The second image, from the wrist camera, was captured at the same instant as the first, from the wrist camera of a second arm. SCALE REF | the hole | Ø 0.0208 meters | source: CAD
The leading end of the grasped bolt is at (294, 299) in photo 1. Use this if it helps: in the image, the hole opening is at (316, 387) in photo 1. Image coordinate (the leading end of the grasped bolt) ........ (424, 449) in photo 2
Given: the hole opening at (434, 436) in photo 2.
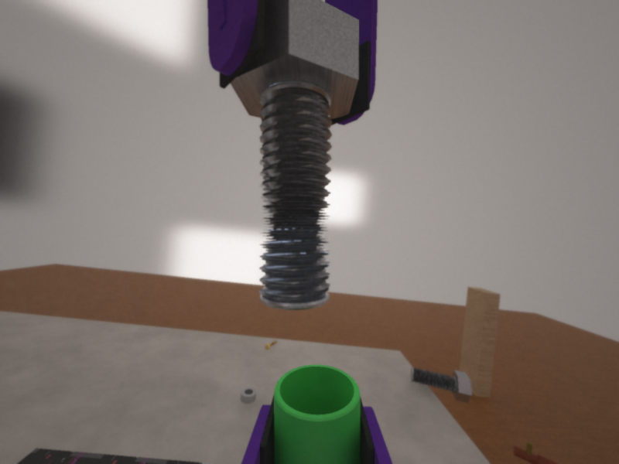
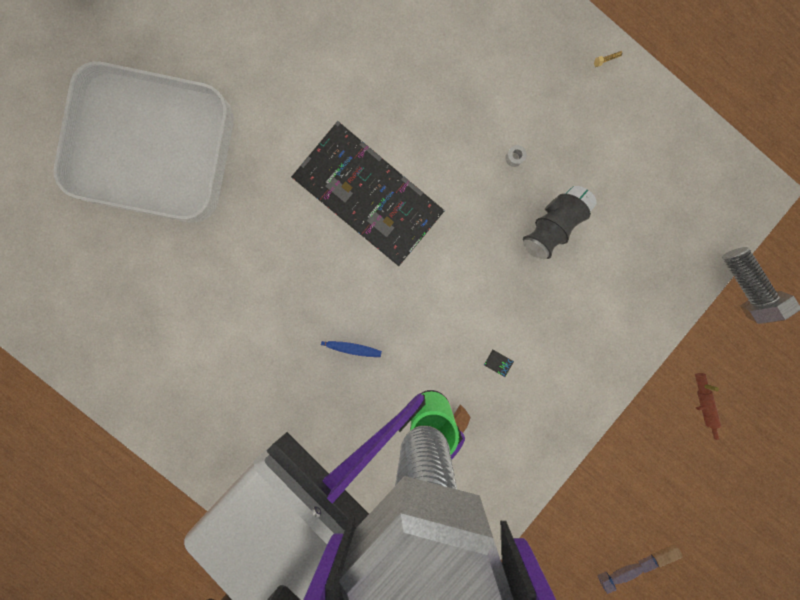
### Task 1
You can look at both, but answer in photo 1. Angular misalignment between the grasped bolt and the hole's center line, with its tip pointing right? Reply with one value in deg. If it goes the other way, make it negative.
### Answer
-0.5
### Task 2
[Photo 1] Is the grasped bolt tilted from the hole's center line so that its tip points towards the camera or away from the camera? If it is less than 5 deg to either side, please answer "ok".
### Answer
ok
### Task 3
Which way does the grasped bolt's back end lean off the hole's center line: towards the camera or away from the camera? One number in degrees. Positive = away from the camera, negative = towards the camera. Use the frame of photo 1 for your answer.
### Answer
-0.5
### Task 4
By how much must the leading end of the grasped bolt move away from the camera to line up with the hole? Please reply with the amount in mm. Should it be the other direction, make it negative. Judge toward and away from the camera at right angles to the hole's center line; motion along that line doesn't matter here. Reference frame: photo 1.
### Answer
0.1
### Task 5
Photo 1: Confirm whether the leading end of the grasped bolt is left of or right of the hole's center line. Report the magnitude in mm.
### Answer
left, 6.1 mm
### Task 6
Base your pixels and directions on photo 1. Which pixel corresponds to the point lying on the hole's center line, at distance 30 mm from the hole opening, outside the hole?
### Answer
(316, 280)
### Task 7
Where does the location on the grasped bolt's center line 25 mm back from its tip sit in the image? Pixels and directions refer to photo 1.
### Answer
(295, 209)
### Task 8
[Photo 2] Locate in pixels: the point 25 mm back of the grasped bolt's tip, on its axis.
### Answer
(425, 481)
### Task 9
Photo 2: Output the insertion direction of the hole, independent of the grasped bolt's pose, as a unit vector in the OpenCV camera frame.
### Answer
[0.07, 0.05, 1.00]
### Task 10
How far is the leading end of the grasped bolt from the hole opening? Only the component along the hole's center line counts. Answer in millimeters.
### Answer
24.8 mm
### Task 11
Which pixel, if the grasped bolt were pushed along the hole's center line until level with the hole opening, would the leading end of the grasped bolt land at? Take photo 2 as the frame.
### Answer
(424, 427)
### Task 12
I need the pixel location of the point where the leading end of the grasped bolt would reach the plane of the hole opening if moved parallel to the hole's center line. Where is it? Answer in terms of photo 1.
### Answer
(295, 387)
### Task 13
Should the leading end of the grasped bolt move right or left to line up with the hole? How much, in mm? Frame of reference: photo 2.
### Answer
right, 4.5 mm
